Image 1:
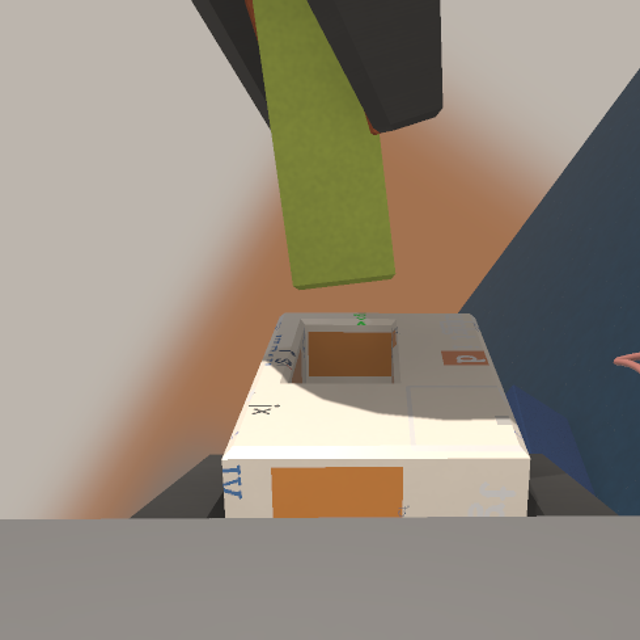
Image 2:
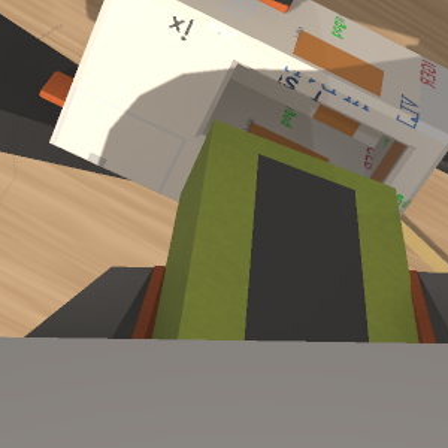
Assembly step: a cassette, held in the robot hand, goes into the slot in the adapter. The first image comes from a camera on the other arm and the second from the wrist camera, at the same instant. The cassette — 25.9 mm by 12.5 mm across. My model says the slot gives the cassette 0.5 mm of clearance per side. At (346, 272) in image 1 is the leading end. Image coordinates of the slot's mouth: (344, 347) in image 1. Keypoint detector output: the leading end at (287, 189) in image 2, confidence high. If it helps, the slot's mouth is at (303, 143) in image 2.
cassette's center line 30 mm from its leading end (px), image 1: (317, 42)
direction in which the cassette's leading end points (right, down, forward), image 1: [0.11, 0.97, 0.21]
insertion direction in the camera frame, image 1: [-0.02, 0.95, 0.30]
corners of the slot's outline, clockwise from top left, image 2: (236, 66), (408, 149), (364, 214), (200, 137)
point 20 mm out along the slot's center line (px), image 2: (280, 231)
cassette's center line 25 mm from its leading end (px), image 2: (285, 311)
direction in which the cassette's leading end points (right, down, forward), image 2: [-0.02, -0.50, 0.87]
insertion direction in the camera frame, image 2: [0.13, -0.55, 0.82]
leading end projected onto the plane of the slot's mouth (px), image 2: (299, 144)
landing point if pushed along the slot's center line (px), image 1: (347, 348)

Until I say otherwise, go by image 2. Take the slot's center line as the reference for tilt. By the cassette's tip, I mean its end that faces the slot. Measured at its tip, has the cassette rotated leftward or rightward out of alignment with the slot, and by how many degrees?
Leftward, 7°

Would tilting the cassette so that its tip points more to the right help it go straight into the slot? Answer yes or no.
yes

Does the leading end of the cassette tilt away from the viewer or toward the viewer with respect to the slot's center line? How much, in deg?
away, 6°

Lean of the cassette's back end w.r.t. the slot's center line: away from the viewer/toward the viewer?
toward

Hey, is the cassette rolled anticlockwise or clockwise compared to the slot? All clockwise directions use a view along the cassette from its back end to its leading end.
anticlockwise

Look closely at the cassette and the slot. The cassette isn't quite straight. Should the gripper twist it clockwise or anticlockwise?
clockwise

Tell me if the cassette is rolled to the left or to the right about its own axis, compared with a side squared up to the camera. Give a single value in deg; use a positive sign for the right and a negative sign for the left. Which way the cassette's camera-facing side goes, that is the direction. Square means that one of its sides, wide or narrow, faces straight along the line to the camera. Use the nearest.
22

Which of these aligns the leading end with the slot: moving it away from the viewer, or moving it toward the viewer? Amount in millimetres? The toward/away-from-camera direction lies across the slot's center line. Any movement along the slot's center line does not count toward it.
toward, 0.2 mm

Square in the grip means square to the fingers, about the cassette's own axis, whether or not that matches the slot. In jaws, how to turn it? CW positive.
-22°

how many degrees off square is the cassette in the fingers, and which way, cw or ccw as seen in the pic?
22° cw
